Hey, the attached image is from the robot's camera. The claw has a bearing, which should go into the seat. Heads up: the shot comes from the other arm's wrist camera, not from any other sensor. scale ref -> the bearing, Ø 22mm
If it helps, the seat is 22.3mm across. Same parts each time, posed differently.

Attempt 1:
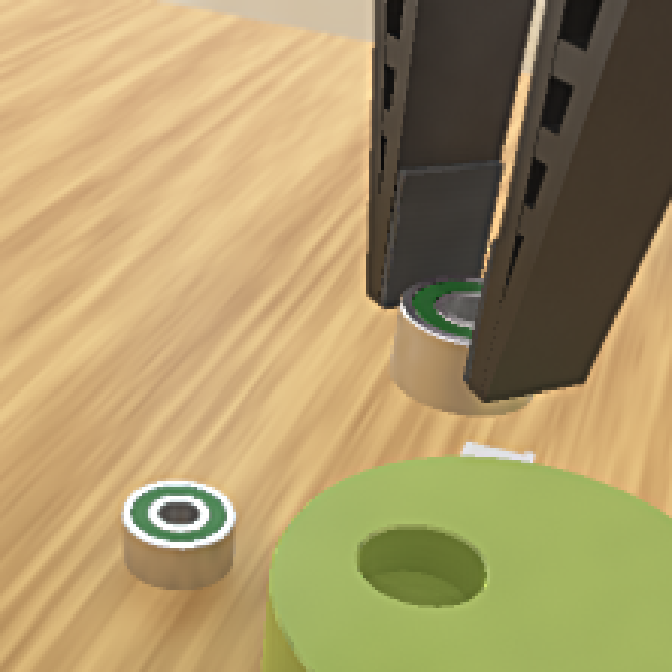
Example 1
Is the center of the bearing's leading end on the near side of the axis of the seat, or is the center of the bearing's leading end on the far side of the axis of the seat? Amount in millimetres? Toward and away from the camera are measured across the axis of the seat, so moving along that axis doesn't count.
0.0 mm
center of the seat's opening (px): (423, 563)
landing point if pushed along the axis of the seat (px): (423, 563)

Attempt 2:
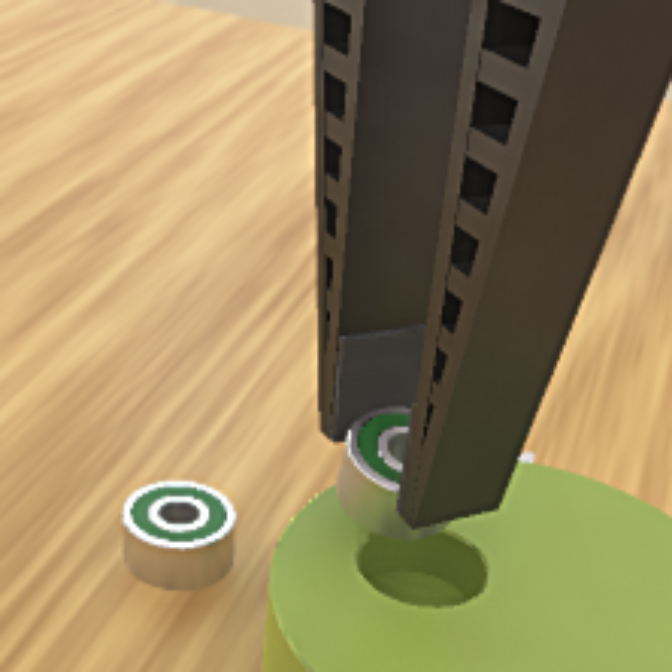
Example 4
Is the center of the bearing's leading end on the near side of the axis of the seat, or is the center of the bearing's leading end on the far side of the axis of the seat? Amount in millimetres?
far side, 12.7 mm
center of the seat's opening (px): (423, 563)
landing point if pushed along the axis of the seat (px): (393, 514)

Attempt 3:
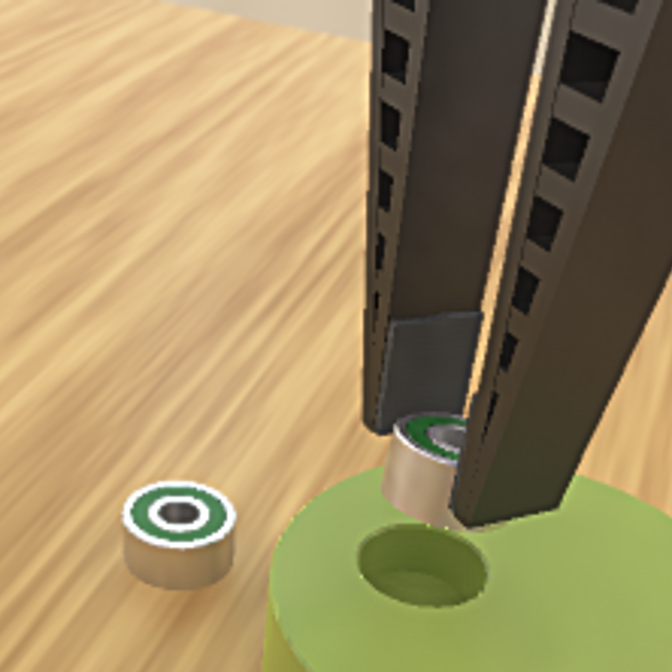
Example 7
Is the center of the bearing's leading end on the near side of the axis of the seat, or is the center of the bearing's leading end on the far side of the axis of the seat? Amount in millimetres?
far side, 1.2 mm
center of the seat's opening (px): (423, 563)
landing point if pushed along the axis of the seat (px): (432, 561)

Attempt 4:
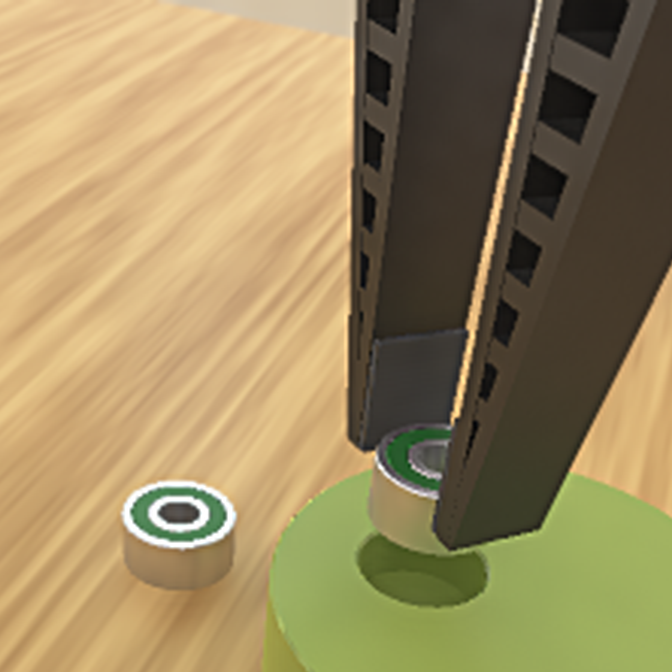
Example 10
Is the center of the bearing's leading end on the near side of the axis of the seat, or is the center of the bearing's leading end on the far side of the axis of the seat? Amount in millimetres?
near side, 0.1 mm
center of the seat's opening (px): (423, 563)
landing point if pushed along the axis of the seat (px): (422, 563)
